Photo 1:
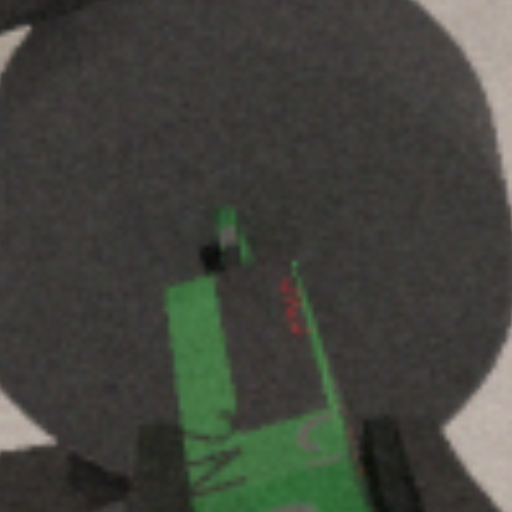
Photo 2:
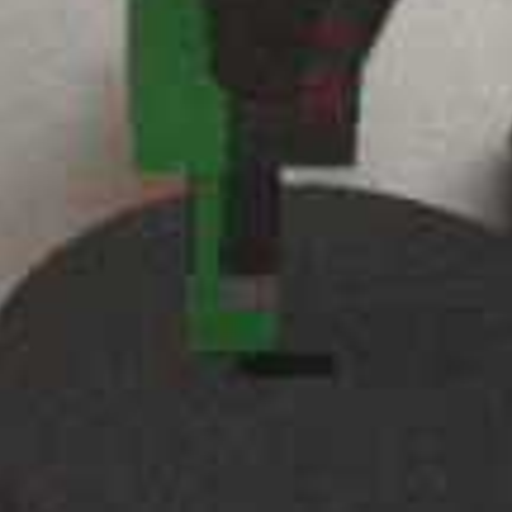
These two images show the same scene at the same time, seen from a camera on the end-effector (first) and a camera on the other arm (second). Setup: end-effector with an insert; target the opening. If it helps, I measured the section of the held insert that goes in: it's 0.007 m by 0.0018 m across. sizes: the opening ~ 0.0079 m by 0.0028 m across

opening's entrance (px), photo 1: [223, 277]
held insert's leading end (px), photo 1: [233, 236]
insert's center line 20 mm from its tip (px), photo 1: [259, 362]
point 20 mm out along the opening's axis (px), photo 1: [214, 416]
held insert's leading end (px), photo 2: [230, 344]
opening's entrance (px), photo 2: [286, 365]
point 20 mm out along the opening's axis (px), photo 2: [305, 154]
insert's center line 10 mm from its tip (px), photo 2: [233, 234]
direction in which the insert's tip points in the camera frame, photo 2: [0.03, 0.85, 0.52]
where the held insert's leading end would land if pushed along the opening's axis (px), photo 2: [230, 347]
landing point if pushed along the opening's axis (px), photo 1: [233, 234]
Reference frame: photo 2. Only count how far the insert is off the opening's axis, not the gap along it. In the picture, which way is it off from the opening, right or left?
left
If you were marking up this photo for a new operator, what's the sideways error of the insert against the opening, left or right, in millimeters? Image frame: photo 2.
Left, 5 mm
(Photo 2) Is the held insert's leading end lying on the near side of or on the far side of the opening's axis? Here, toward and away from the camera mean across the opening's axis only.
far side
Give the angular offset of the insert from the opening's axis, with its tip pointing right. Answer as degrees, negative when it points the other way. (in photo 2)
2
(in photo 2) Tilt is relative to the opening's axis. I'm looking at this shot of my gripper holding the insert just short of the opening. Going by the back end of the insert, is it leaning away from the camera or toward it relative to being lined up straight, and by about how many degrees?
Away from the camera, 8°
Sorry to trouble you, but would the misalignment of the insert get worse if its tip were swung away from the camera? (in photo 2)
No
